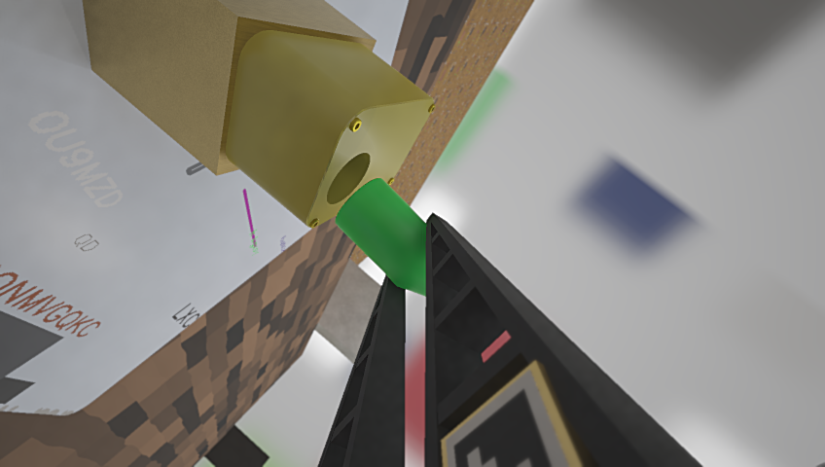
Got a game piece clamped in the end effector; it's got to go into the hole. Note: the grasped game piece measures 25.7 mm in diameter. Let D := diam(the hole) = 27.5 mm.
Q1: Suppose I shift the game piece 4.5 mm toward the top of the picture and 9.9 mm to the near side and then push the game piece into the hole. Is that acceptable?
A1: Not yet. That move goes the wrong way. Swing the game piece's tail end 6° toward the top of the picture, pivoting on its leading end. Shift the game piece 4.5 mm toward the top of the picture and 9.9 mm to the far side. Then guide it straight in.
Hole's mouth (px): (349, 179)
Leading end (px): (358, 201)
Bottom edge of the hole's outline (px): (329, 203)
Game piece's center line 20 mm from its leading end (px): (394, 236)
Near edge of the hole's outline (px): (339, 170)
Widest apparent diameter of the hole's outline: 64 px
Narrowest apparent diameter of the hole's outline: 23 px
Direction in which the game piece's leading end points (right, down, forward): [-0.70, -0.71, 0.05]
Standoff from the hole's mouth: 12.3 mm
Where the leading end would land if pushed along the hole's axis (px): (335, 182)
